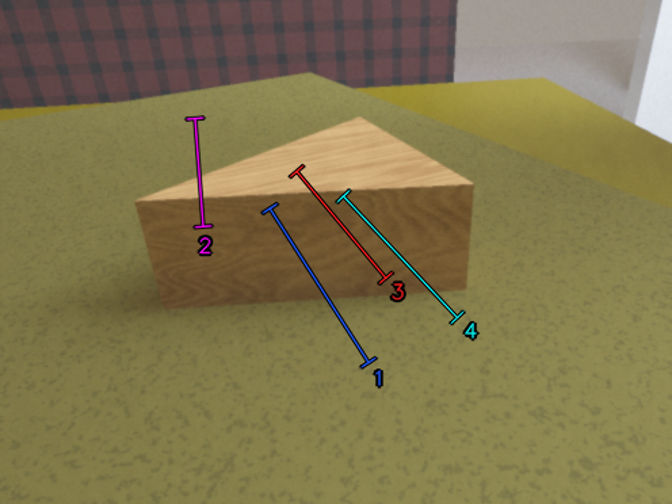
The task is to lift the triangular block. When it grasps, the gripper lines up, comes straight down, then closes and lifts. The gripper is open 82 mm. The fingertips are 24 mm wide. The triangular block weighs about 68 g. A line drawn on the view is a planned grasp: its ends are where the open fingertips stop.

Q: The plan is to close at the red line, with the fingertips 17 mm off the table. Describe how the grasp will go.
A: It's held firmly, and lifts cleanly.
